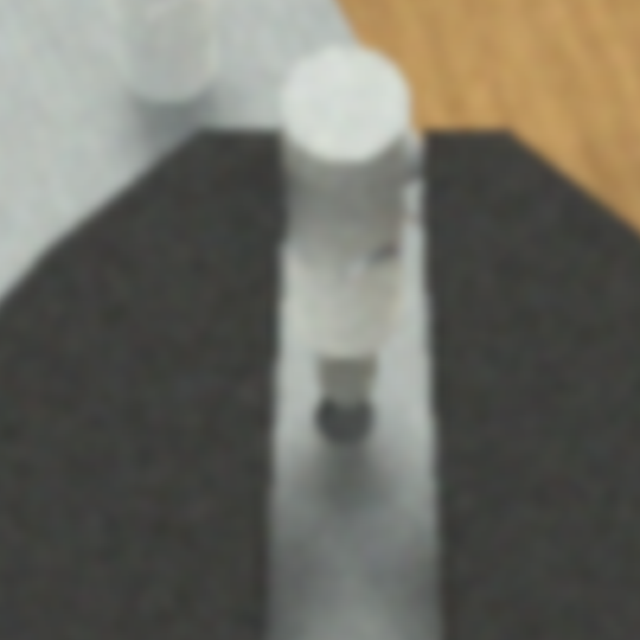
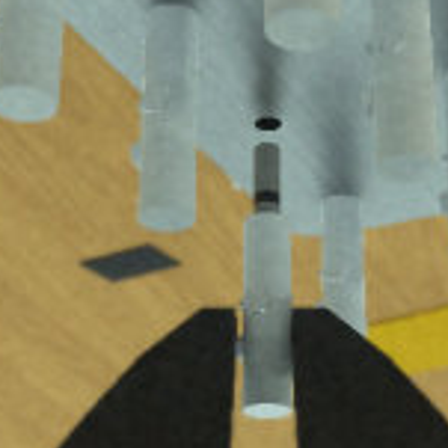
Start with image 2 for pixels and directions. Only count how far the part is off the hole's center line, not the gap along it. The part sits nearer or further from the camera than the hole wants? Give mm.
Further, 1 mm.

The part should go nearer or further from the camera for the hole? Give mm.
Nearer, 1 mm.
